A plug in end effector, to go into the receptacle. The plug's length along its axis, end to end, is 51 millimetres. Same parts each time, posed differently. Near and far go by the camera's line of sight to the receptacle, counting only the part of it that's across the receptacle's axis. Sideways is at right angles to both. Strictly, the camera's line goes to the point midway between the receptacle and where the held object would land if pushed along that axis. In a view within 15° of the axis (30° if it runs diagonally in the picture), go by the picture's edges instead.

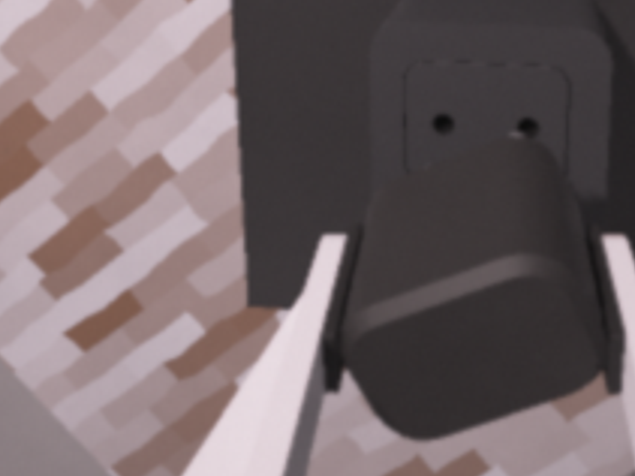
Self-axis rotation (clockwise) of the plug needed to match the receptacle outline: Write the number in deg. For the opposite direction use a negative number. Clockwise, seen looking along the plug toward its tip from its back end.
24
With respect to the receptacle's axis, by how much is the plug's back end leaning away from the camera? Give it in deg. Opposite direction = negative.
5
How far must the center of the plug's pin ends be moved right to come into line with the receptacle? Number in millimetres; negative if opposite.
1.0
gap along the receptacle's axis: 10.3 mm

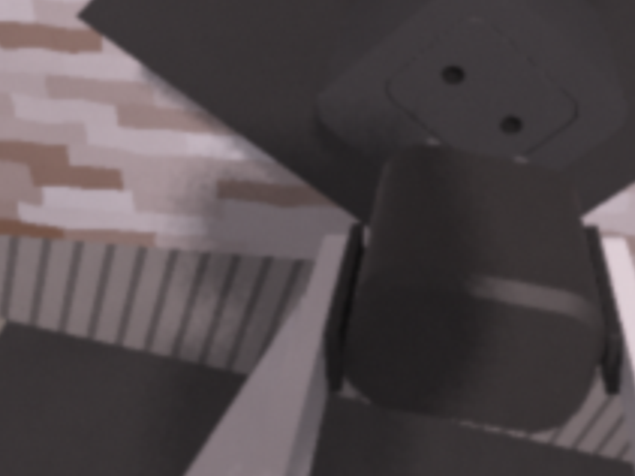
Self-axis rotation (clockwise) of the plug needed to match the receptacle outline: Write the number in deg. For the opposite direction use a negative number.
34
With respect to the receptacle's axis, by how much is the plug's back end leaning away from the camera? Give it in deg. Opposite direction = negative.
-9
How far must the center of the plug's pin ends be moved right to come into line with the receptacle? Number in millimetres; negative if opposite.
1.7
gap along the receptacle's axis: 12.4 mm

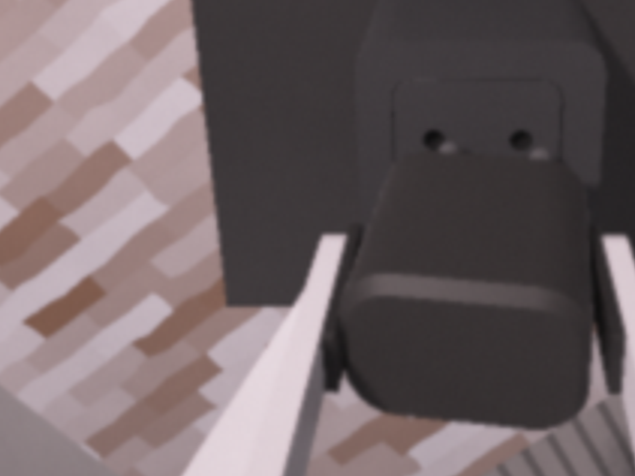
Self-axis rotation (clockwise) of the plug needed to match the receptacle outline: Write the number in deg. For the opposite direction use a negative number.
0
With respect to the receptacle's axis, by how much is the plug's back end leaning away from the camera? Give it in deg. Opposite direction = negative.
1
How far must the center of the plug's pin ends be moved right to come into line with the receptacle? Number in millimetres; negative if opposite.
-3.7
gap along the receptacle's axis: 6.4 mm

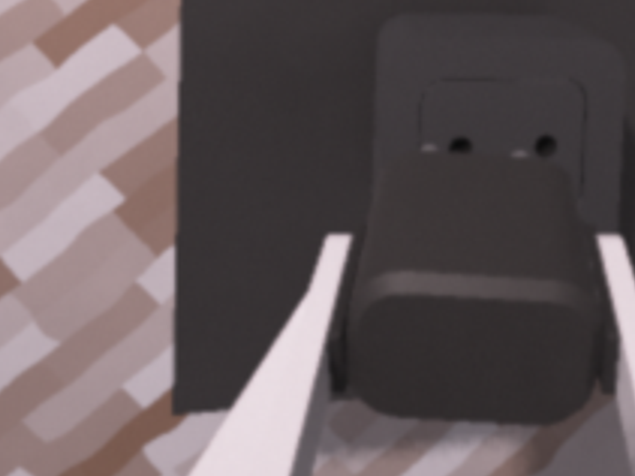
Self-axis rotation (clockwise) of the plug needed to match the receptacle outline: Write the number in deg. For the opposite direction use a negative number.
-1
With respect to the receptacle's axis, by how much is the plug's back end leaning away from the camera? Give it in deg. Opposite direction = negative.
7
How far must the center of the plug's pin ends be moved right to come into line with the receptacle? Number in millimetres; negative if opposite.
6.1
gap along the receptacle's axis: 4.0 mm

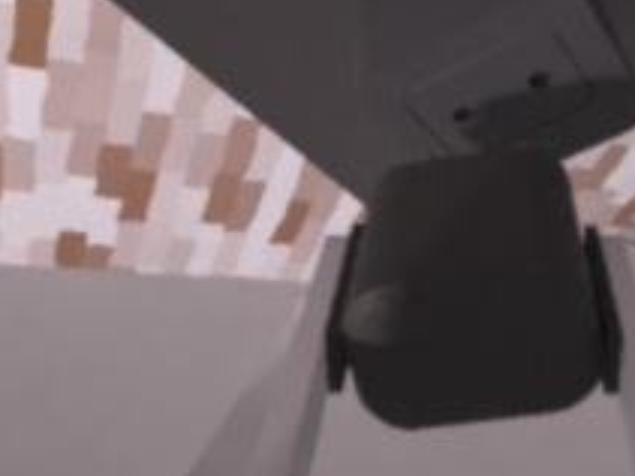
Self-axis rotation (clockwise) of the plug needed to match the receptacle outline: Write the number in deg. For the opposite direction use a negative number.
-20
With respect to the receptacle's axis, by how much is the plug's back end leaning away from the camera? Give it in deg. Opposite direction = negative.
-22
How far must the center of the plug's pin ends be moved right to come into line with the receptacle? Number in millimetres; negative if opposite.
8.0
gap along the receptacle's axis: 11.8 mm

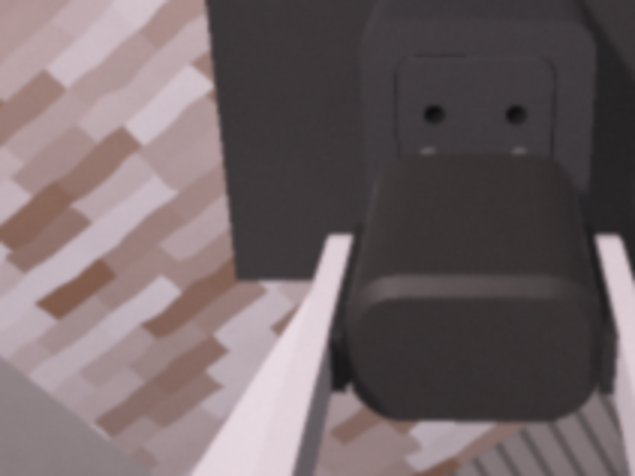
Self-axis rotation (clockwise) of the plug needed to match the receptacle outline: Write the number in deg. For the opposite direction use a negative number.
0
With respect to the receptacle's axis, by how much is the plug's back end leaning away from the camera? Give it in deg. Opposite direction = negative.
0
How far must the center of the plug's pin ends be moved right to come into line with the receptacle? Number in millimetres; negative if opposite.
0.0
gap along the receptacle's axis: 16.5 mm

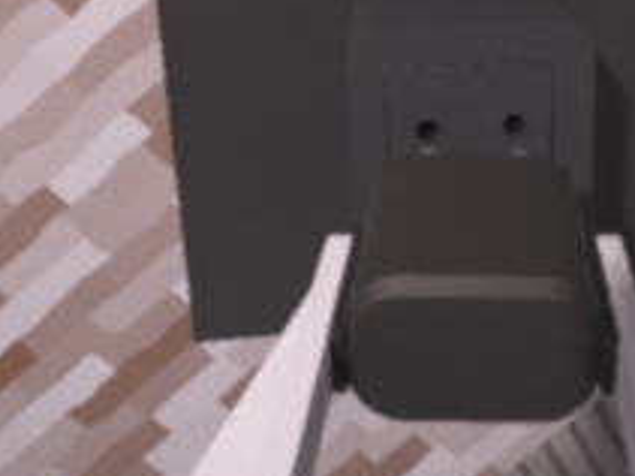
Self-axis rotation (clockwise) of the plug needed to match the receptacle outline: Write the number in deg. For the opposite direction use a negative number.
-1
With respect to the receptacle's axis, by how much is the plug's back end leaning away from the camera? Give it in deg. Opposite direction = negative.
2
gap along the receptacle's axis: 6.5 mm

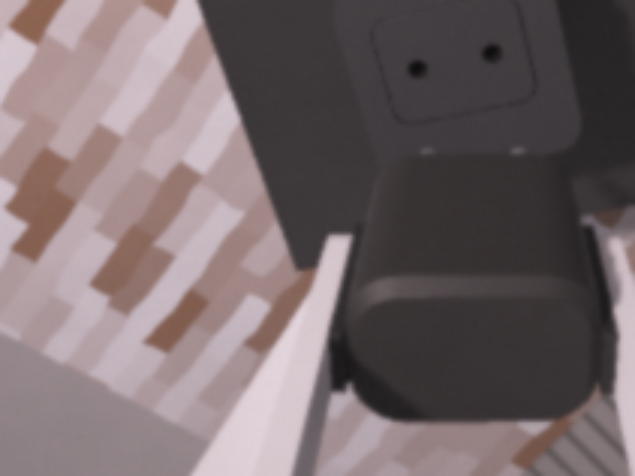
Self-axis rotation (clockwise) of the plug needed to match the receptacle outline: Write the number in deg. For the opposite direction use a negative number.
-13
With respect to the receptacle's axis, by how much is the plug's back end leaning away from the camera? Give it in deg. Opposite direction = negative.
0
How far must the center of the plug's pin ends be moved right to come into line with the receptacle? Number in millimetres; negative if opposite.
-5.4
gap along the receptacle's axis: 29.0 mm
